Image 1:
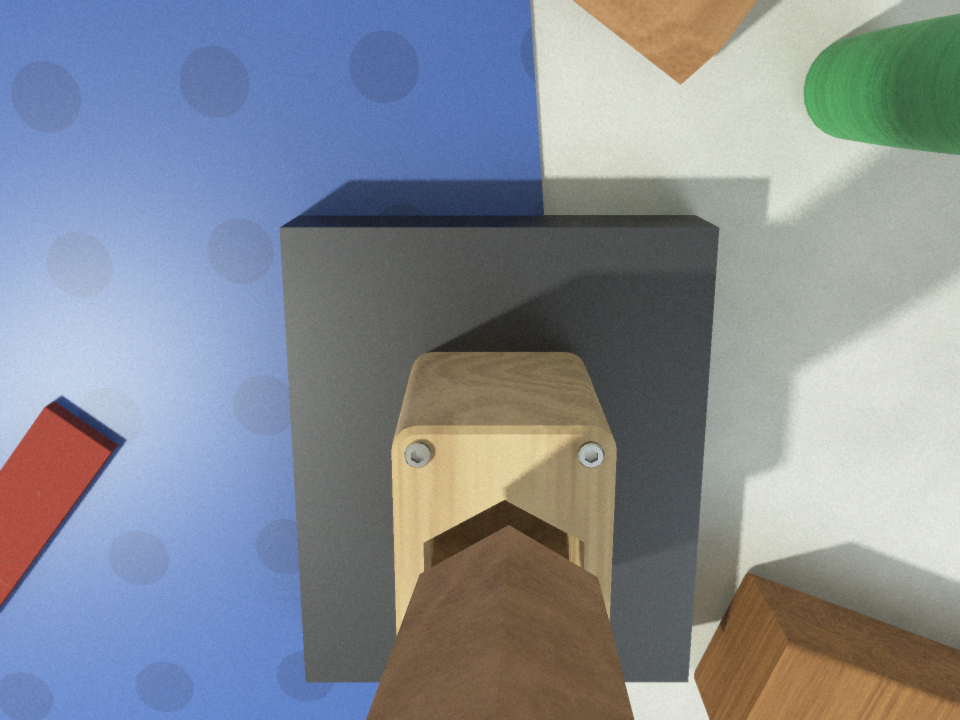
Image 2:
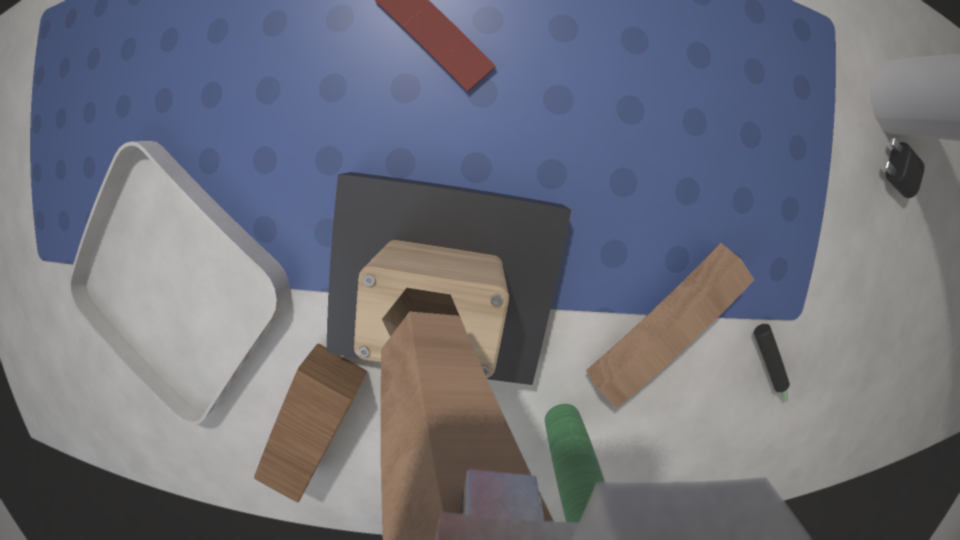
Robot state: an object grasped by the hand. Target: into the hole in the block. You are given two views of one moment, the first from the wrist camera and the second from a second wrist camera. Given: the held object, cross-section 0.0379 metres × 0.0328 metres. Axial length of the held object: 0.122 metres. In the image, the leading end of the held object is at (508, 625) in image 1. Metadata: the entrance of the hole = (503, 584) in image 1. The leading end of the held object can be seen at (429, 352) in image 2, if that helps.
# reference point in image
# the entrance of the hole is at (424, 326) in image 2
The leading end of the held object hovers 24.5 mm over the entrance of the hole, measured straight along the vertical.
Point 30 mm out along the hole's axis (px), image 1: (507, 667)
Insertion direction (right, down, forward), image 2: [0.00, -0.27, 0.96]
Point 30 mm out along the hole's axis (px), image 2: (414, 356)
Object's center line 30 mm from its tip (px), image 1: (504, 696)

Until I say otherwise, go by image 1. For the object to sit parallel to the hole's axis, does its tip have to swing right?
No

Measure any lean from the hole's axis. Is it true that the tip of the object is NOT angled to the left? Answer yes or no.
yes
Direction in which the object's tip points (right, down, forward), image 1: [0.05, -0.07, 1.00]
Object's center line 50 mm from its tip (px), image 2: (445, 424)
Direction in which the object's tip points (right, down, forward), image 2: [-0.20, -0.25, 0.95]
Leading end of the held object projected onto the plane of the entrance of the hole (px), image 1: (504, 562)

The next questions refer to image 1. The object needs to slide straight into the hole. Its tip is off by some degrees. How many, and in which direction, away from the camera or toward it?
11 degrees, away from the camera.

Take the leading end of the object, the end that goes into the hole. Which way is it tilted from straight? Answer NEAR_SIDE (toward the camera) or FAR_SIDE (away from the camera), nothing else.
FAR_SIDE

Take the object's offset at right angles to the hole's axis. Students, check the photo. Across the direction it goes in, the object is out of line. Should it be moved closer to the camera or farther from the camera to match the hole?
Farther

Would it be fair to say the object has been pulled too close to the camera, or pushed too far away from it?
pulled
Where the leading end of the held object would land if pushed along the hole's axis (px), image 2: (435, 328)

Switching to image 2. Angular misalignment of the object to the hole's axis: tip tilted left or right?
Left

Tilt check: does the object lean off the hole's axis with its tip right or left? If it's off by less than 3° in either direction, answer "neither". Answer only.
Left
